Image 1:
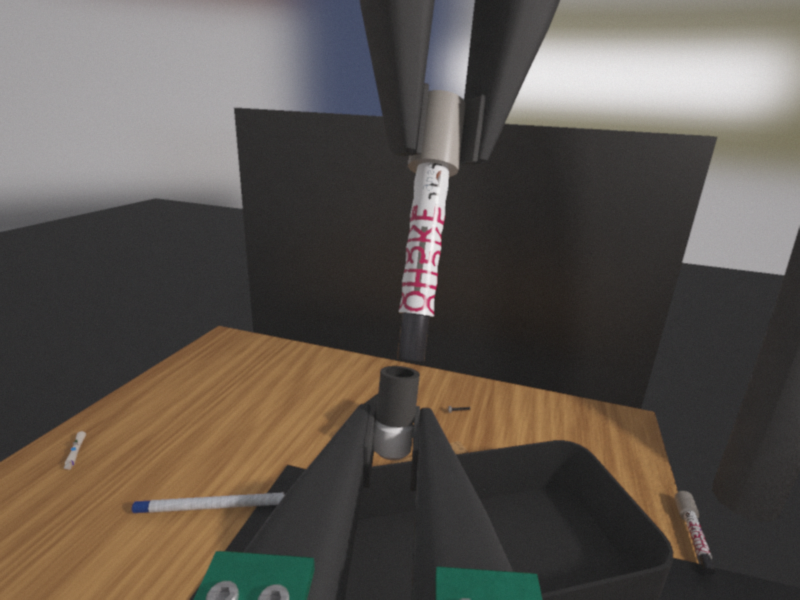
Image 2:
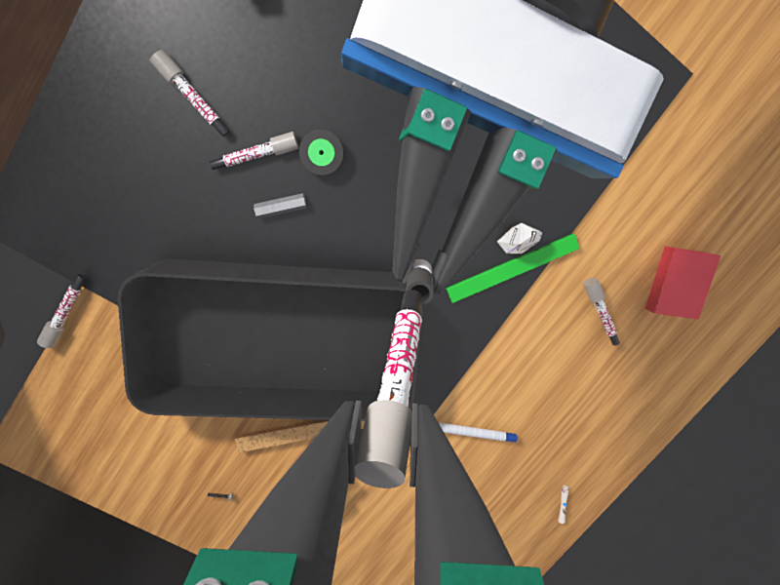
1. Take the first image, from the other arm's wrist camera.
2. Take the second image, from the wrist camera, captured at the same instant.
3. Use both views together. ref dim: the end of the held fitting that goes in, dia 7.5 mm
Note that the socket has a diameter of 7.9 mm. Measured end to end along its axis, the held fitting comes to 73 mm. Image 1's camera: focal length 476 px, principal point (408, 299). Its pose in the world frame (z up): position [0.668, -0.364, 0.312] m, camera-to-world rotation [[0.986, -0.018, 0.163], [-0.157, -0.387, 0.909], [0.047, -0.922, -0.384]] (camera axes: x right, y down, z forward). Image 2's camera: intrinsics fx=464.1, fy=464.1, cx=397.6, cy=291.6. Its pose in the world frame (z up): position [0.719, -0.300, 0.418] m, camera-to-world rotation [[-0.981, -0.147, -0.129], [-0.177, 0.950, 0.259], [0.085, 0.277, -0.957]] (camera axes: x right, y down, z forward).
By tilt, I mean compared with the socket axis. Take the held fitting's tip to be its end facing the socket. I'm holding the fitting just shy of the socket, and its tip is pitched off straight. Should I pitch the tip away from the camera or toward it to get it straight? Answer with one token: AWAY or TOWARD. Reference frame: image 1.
AWAY

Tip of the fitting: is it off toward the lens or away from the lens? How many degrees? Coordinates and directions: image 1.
Toward the lens, 16°
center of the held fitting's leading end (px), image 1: (410, 360)
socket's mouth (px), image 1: (400, 372)
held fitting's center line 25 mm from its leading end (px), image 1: (421, 269)
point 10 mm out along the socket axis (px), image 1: (403, 336)
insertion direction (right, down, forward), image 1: [-0.10, 0.98, 0.18]
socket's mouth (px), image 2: (419, 293)
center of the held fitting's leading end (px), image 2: (413, 297)
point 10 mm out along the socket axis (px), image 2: (419, 305)
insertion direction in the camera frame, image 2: [0.04, -0.44, 0.90]
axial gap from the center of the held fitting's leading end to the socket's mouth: 3.5 mm
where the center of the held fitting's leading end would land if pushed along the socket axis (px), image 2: (413, 292)
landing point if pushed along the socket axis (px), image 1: (409, 372)

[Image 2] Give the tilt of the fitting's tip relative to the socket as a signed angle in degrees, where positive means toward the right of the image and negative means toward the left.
+6°

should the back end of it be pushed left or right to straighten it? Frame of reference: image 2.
right
